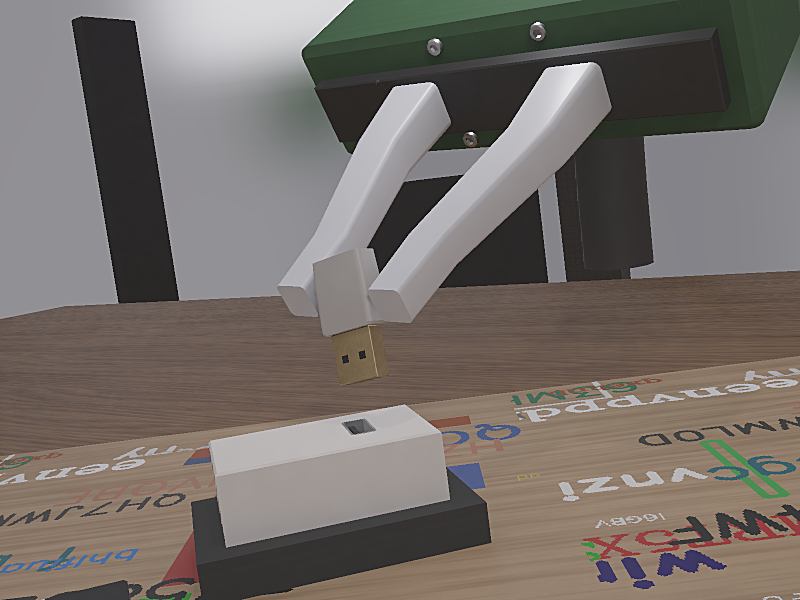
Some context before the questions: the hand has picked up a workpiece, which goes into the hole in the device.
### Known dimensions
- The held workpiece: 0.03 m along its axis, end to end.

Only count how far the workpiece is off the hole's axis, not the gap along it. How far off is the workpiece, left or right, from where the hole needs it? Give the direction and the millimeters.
2.8 mm right
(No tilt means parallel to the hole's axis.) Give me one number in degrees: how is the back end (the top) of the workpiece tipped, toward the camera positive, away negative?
-15°
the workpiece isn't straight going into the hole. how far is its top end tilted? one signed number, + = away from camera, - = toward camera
+15°
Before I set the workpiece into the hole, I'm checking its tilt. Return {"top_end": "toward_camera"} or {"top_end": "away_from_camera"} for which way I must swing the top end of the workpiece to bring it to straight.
{"top_end": "toward_camera"}
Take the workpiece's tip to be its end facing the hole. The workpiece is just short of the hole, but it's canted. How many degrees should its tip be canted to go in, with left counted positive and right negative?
+2°
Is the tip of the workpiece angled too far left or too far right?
Too far right
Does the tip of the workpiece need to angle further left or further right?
Further left
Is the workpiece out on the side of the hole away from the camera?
Yes
